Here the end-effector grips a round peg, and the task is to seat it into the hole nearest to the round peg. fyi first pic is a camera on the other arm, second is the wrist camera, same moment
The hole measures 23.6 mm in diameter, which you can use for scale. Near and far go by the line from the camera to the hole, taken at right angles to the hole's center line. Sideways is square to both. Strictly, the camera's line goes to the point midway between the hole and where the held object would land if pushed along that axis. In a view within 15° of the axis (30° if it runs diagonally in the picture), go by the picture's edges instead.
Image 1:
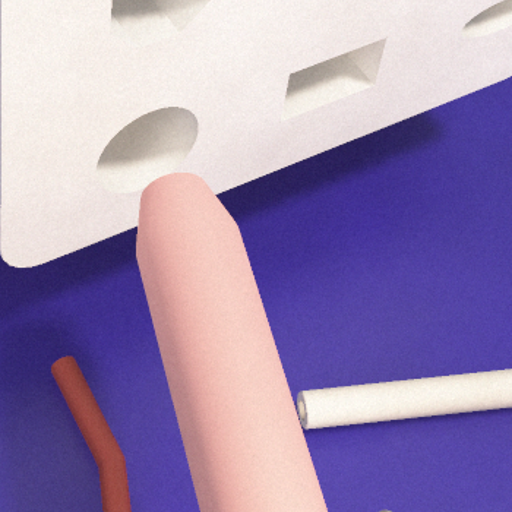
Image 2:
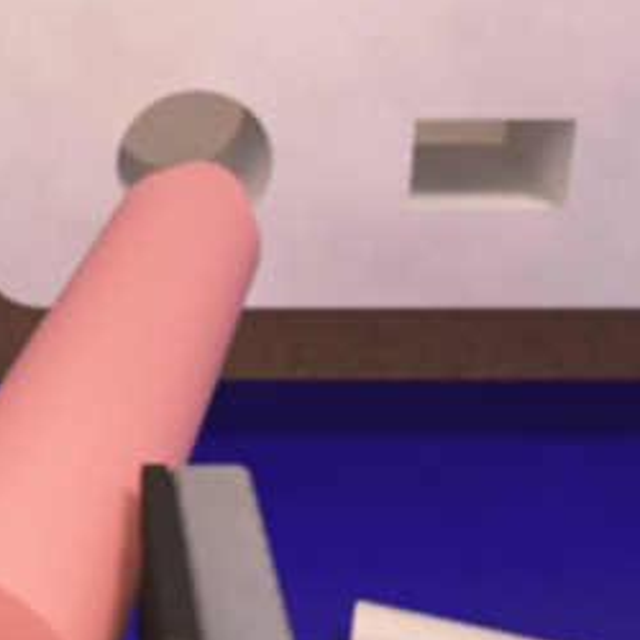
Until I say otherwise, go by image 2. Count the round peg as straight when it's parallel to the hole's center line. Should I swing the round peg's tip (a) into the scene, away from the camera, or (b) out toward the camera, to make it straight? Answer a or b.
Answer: b

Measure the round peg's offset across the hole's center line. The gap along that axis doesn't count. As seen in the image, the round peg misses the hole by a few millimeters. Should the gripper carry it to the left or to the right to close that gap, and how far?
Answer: To the right, 0.6 mm

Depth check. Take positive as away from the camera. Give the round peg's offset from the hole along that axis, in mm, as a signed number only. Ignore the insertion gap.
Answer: +2.1

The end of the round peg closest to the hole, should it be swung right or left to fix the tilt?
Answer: It should be swung left.

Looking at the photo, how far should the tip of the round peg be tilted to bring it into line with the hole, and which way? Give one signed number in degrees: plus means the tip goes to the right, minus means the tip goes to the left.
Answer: -16.9°
